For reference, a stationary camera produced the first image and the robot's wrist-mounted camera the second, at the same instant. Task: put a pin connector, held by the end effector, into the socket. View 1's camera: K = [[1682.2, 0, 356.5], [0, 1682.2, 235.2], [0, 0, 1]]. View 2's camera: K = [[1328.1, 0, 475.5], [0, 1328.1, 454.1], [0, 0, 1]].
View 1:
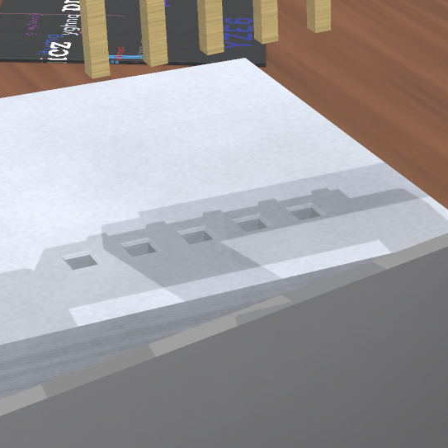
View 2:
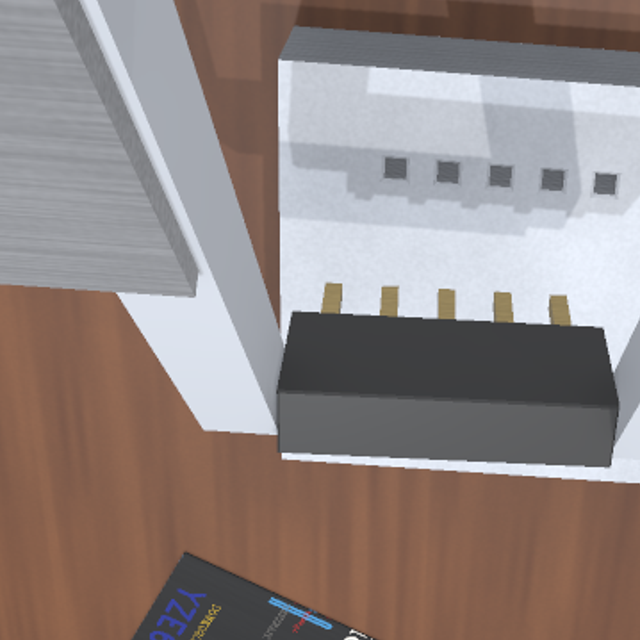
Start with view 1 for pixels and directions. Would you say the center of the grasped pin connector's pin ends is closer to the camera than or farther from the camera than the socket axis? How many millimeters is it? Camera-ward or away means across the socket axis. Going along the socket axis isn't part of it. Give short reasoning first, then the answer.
View 1: leading end at [211, 50], socket at [197, 234]
View 2: leading end at [446, 296], socket at [500, 177]
Let g be the gap along the axis, d the offset away from view 1's camera, and s the offset to the right in view 1
s ≈ 1.9 mm
In view 1 it looks 24.1 mm out along the axis: 0.89 g + 0.46 d = 24.1
In view 2 it looks 16.6 mm out along the axis: 0.36 g + 0.81 d - 0.46 s = 16.6
Solving: g = 20.7 mm, d = 12.4 mm
Answer: Farther, 12.4 mm
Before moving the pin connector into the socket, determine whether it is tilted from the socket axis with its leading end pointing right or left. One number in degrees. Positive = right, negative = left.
2
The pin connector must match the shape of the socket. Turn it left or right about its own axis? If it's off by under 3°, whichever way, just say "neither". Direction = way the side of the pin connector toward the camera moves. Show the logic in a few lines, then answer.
Across its leading end, its midline runs from [88, 75] to [326, 27]
Matched to the socket, that would run from [88, 75] to [326, 27]
So it's rolled about 0°
Answer: neither
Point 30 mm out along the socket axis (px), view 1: [196, 15]
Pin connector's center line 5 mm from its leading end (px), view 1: [210, 14]
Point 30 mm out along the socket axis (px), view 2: [500, 260]
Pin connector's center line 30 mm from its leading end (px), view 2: [447, 407]
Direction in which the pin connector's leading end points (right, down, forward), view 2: [-0.02, -0.56, 0.83]
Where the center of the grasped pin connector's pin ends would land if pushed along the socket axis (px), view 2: [450, 237]
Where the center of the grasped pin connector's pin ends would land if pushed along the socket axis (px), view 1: [211, 193]
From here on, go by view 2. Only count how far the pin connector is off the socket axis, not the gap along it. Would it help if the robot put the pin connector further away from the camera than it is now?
No
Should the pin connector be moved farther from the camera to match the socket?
No
